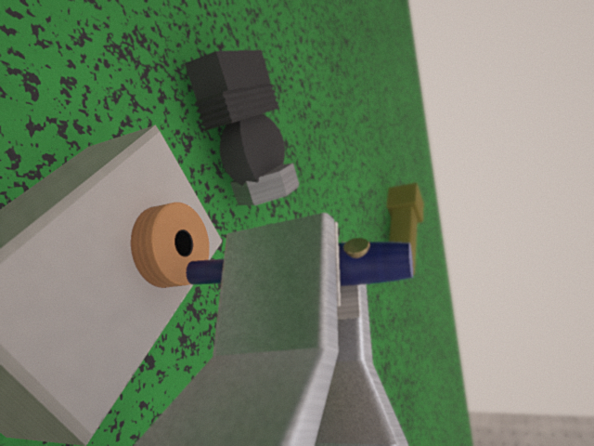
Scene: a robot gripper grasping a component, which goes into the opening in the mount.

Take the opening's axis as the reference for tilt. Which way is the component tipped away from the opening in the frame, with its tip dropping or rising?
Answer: rising

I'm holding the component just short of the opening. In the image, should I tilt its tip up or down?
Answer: Down

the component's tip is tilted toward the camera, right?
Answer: yes

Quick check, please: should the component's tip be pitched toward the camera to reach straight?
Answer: No

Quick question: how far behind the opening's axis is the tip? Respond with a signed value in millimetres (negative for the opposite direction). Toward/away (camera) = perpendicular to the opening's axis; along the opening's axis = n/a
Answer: -2.9

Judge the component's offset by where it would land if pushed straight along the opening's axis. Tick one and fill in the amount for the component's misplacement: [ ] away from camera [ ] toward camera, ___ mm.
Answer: Toward camera, 2.9 mm

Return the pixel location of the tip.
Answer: [192, 272]

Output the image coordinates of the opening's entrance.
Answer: [184, 243]

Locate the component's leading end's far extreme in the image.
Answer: [198, 271]

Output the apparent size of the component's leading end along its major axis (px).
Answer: 24 px

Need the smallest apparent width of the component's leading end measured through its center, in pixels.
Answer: 13 px

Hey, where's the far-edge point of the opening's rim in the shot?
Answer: [192, 242]

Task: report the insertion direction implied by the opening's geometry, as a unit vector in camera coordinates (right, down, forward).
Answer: [-0.89, 0.15, 0.44]

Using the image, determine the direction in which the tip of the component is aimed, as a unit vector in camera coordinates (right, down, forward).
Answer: [-0.95, 0.08, 0.31]

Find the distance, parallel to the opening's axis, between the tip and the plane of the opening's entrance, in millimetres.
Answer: 3.6 mm

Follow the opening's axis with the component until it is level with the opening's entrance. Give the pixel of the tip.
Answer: [179, 274]

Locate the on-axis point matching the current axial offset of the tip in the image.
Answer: [196, 241]
